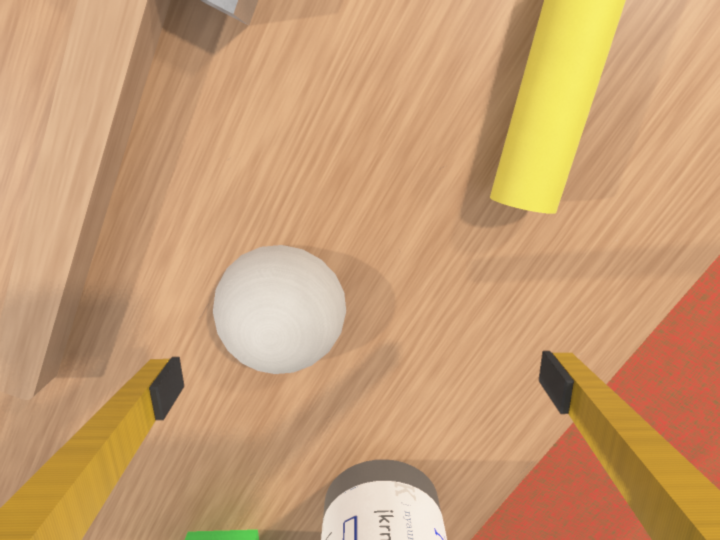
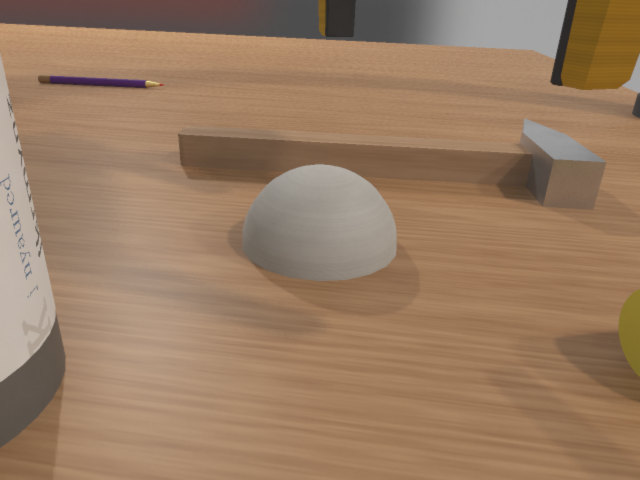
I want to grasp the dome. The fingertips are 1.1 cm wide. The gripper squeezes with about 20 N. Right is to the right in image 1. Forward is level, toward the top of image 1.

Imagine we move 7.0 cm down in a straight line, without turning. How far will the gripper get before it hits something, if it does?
About 5.2 cm
